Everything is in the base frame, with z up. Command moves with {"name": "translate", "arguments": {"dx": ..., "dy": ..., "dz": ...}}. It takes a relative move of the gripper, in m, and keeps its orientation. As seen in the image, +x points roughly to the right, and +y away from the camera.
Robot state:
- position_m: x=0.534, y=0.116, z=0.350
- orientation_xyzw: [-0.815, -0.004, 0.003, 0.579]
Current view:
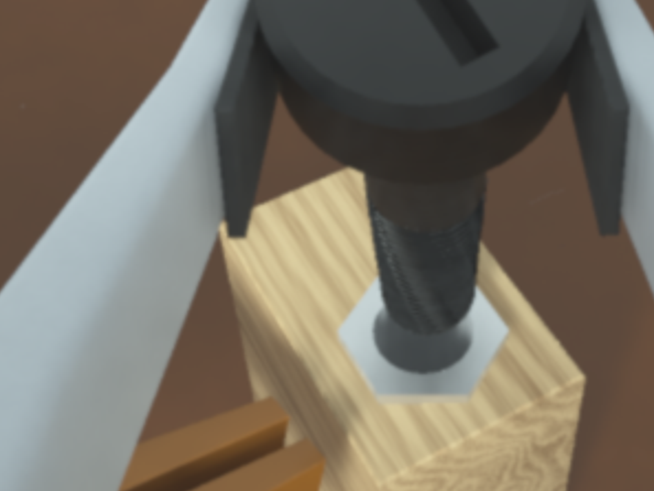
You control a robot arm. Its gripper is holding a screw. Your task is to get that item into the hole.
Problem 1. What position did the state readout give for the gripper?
x=0.534, y=0.116, z=0.350
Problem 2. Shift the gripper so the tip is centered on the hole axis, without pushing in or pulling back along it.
{"name": "translate", "arguments": {"dx": -0.001, "dy": -0.004, "dz": 0.000}}
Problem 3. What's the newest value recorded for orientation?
[-0.815, -0.004, 0.003, 0.579]
